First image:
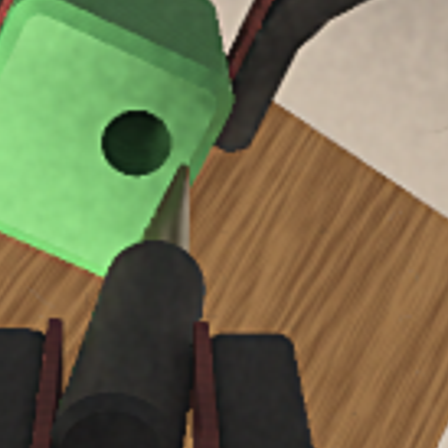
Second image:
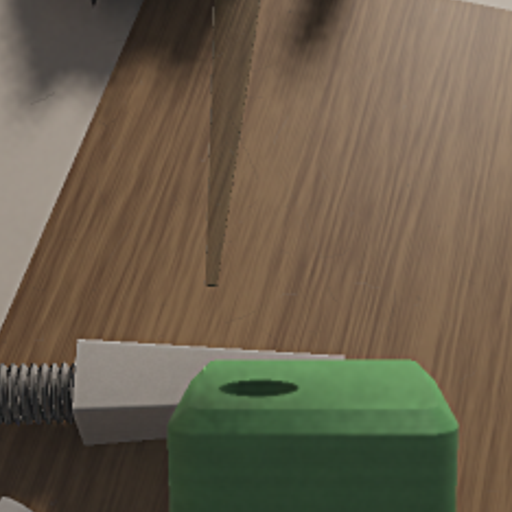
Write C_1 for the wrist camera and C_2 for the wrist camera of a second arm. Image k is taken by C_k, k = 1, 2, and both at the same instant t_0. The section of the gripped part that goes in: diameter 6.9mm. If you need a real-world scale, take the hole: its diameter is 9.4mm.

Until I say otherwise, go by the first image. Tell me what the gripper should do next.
Tilt the gripped part's back end 4° right and 6° farther from the camera, pivoting on its tip. Move the gripped part 6.0 mm left. Then guide it straight in.
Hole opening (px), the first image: (136,143)
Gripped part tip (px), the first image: (183,169)
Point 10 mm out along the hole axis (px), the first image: (136,167)
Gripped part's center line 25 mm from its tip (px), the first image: (170,221)
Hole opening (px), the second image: (258,388)
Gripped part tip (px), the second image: (211,285)
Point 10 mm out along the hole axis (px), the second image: (258,303)
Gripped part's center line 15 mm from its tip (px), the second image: (223,148)
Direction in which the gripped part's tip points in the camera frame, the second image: [-0.12, 0.96, 0.26]
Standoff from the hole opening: 12.4 mm
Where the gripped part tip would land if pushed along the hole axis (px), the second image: (213,393)
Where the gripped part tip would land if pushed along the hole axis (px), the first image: (181,138)
